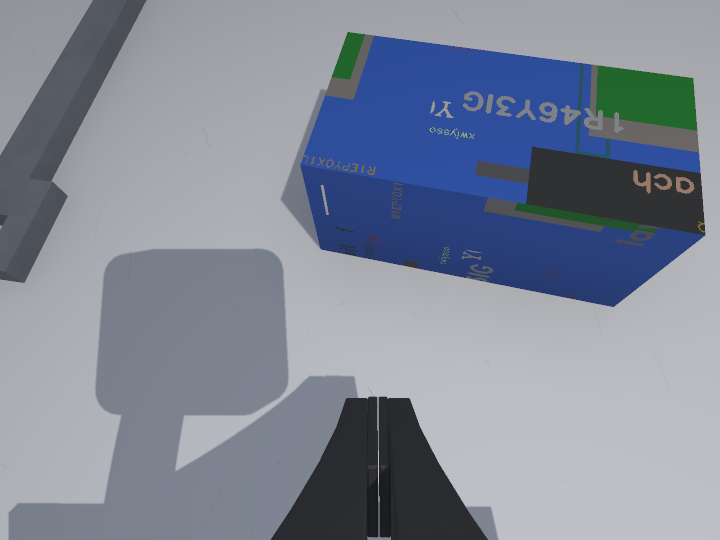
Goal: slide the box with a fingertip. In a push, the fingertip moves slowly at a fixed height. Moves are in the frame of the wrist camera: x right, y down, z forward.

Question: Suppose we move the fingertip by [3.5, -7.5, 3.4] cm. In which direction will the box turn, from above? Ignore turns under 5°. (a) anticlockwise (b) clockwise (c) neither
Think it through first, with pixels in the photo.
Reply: The push goes from [378, 426] to [483, 157].
In the photo, it goes mostly up.
The center of mass is at [484, 173]. Projected to the push's height, it's at [499, 129].
The push's line passes through the center of mass.
Pushing up, through the center of mass, slides it with almost no turn.
Answer: c

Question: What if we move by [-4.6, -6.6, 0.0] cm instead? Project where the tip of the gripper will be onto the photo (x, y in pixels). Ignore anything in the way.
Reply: [194, 159]

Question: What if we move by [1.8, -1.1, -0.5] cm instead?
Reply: [454, 385]

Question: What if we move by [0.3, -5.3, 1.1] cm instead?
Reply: [387, 217]

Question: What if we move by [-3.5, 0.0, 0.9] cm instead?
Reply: [246, 414]

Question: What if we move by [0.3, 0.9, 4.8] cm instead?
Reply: [381, 406]

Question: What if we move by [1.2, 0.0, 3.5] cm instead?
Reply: [409, 390]
